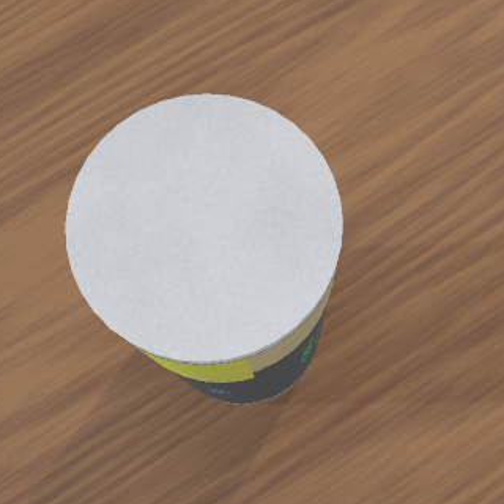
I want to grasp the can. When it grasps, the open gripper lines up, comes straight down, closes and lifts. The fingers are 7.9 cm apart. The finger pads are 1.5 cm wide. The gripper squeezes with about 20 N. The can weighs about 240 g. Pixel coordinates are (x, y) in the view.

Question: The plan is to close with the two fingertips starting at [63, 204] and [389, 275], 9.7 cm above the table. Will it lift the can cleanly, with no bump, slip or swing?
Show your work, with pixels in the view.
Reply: Way in: clear.
The fingers overlap it by 3.7 cm from their tips.
Width at the pads: 5.2 cm
Once gripped, the pads press on it head-on.
Weight: about 240 g
Center of mass: [229, 290], 0.6 cm horizontally from the middle of where it's gripped
The pads can hold that.
Answer: Yes.
